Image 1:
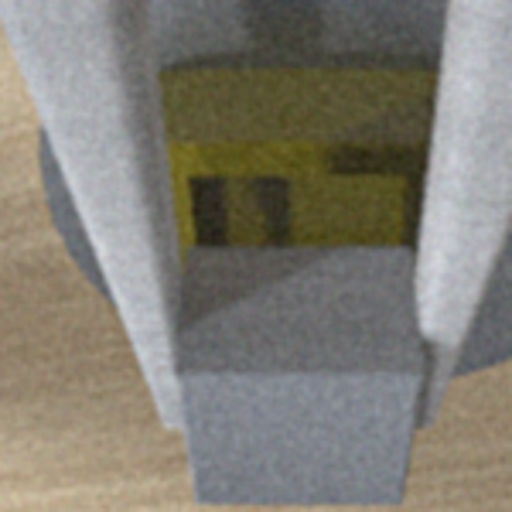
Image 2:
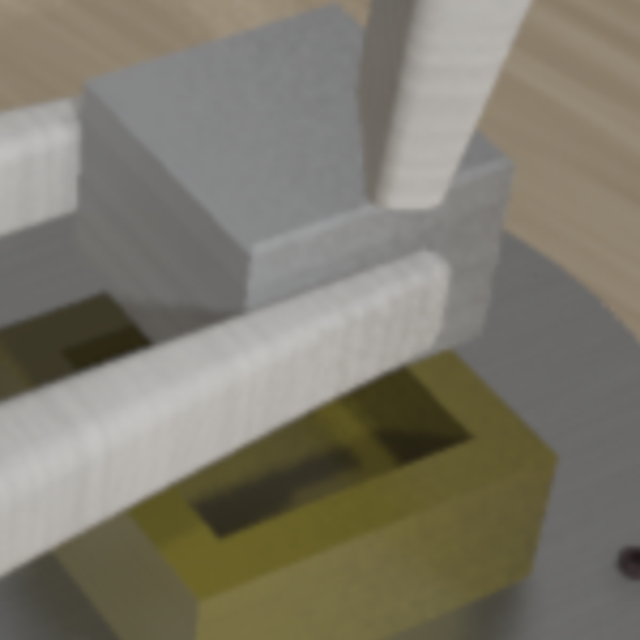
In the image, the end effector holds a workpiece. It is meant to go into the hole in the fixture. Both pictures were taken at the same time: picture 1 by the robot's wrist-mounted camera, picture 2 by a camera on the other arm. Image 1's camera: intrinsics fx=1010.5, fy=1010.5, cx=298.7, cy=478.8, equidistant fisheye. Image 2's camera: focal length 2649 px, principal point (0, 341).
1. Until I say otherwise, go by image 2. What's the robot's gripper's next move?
It's lined up and straight, so guide it straight in.

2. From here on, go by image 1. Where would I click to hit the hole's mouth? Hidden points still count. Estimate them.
(299, 253)

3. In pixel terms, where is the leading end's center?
(299, 317)

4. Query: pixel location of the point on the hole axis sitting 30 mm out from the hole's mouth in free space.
(299, 397)

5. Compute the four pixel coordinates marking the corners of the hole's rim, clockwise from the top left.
(187, 176), (410, 176), (394, 322), (203, 322)

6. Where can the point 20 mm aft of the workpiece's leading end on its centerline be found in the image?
(299, 421)

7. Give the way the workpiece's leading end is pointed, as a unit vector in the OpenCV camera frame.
[0.00, -0.84, 0.54]

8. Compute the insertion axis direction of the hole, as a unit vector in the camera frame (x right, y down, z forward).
[0.00, -0.84, 0.54]

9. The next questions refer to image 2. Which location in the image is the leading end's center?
(273, 298)

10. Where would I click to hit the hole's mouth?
(264, 393)

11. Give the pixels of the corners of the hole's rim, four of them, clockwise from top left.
(59, 350), (304, 263), (475, 438), (218, 540)

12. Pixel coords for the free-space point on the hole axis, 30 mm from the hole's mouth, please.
(290, 186)

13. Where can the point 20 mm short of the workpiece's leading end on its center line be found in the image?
(292, 154)

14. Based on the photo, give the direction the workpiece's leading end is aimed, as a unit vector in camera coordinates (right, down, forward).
[-0.03, 0.75, 0.67]

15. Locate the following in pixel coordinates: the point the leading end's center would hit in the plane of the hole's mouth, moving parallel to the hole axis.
(261, 394)

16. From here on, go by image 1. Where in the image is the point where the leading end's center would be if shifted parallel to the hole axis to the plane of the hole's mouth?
(299, 252)
